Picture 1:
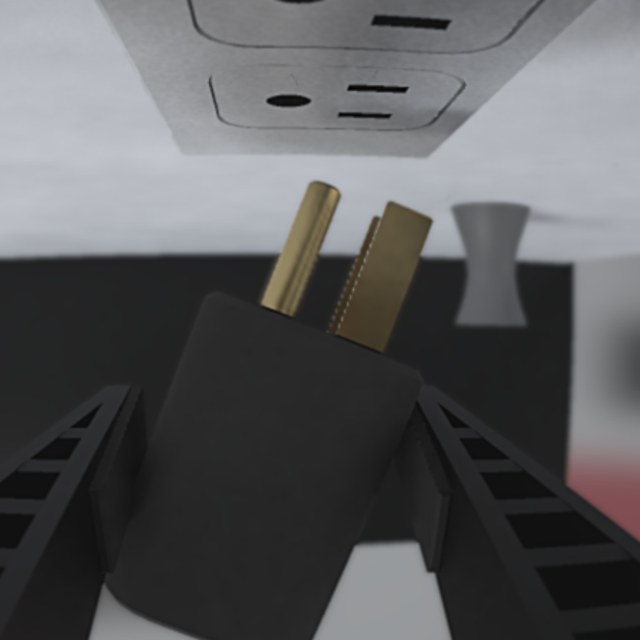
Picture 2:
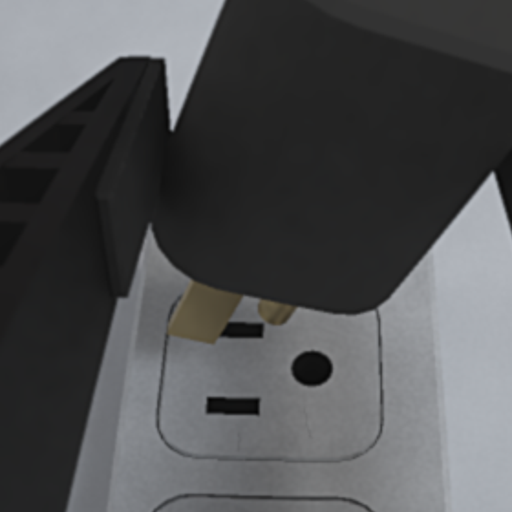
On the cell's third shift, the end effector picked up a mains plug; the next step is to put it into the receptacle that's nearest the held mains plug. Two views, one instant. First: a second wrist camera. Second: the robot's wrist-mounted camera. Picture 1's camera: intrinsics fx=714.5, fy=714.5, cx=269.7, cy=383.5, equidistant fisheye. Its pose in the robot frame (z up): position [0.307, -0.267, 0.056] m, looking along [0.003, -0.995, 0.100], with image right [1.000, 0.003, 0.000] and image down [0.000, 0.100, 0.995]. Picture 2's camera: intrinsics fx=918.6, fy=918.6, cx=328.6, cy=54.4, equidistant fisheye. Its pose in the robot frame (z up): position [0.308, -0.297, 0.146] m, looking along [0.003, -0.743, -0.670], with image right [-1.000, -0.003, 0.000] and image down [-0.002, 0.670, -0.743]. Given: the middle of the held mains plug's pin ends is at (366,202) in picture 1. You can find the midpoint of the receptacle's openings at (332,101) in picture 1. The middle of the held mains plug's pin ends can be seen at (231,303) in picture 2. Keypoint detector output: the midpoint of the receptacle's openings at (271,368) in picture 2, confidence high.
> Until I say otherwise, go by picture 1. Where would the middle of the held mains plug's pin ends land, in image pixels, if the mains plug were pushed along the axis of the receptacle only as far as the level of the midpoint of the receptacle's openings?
(365,108)
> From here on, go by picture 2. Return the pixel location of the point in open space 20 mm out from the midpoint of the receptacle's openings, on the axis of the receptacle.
(263,293)
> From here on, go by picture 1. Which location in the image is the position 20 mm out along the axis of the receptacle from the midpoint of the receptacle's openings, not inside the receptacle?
(333,248)
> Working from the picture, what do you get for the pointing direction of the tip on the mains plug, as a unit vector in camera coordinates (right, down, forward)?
[0.36, -0.93, -0.08]
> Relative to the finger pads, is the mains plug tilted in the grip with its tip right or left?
right
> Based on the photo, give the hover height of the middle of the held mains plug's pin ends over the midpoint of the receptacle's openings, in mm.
13.3 mm
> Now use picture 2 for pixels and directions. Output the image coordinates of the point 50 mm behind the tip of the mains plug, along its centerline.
(382,46)
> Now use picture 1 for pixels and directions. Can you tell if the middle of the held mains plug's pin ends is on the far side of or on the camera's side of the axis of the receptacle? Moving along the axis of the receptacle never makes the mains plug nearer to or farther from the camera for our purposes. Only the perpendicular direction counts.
far side
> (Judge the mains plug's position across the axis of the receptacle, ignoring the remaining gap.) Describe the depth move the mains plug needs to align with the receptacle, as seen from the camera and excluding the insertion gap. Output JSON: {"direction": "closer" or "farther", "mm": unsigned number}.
{"direction": "closer", "mm": 3.2}
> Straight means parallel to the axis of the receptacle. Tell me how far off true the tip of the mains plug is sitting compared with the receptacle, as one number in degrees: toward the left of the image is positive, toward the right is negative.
-21°
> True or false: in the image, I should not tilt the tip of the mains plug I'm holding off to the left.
False
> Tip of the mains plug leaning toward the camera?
No
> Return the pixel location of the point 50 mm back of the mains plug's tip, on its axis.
(233,540)
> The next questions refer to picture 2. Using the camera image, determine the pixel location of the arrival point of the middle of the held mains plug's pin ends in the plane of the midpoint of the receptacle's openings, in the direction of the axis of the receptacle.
(239,351)
